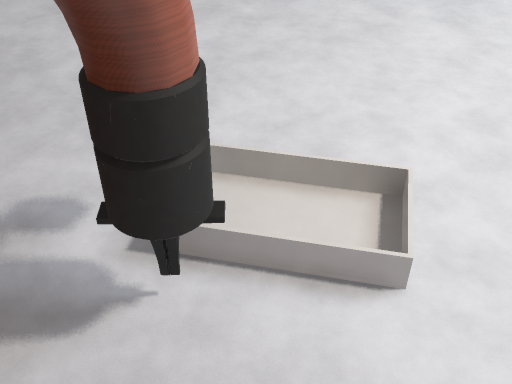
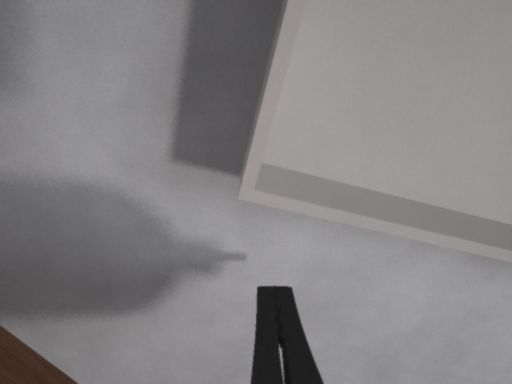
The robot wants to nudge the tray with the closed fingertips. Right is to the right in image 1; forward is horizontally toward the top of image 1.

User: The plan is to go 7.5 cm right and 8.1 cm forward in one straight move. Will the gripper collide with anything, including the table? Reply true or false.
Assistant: true
